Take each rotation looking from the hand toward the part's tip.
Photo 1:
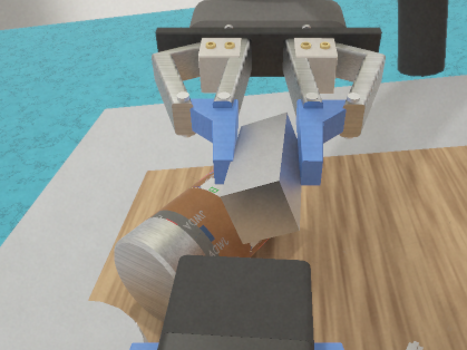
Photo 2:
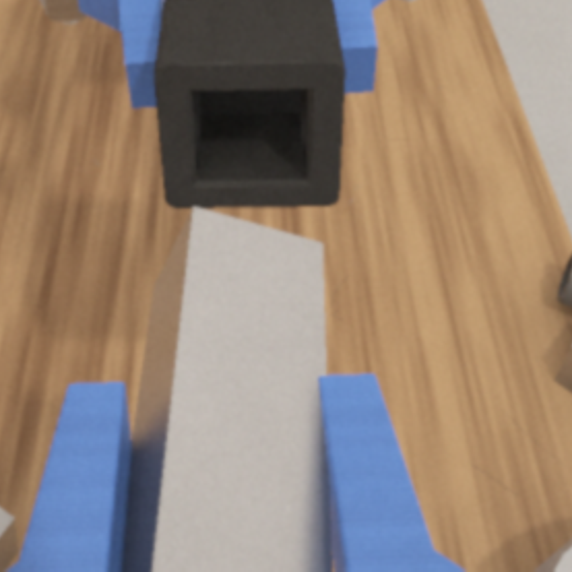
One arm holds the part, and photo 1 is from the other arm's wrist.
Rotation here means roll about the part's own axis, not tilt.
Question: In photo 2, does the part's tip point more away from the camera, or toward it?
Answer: Away

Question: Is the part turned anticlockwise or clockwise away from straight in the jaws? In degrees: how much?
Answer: Clockwise, 21°
